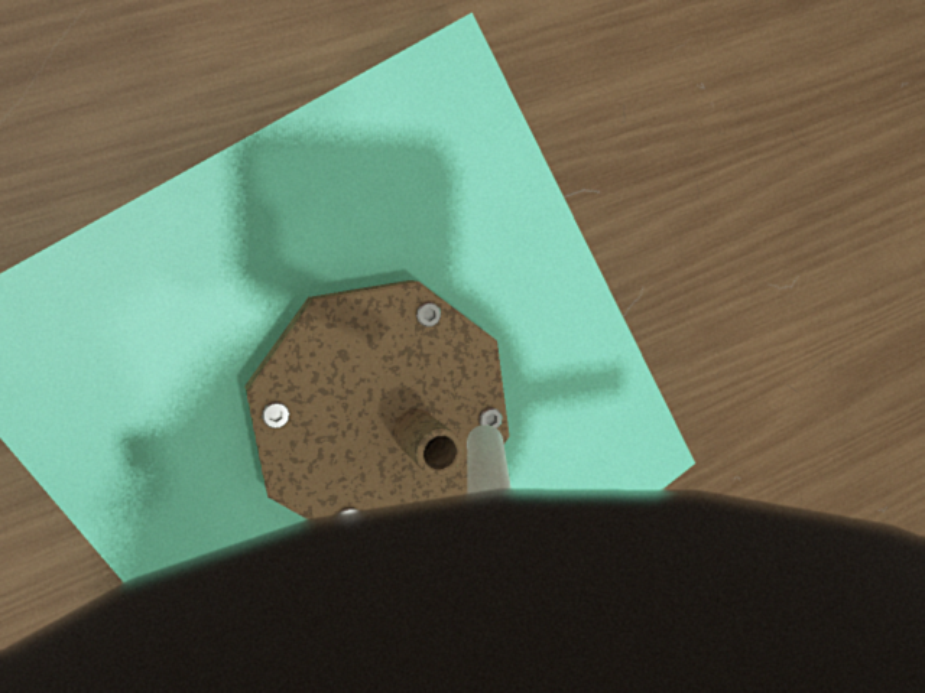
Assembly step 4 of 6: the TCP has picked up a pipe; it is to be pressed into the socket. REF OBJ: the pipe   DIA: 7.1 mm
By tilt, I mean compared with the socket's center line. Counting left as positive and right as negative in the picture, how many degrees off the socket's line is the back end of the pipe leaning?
20°
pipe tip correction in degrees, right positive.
-20
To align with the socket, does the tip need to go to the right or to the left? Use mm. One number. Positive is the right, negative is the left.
1
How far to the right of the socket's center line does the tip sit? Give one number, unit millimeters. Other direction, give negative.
-1
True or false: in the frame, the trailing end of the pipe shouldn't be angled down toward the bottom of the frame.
True
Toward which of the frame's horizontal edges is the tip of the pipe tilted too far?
Toward the top edge
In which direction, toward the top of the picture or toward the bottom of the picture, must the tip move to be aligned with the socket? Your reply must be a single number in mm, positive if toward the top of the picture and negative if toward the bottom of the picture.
-12
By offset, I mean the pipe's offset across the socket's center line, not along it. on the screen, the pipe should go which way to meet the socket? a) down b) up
a
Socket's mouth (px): (440,453)
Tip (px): (485,442)
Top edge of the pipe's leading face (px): (485,424)
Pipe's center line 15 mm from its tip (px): (487,467)
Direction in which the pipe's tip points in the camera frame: [0.00, -0.17, 0.98]
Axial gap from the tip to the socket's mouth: 33 mm
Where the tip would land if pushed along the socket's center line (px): (434,407)
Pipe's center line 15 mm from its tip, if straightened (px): (516,463)
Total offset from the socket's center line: 12 mm
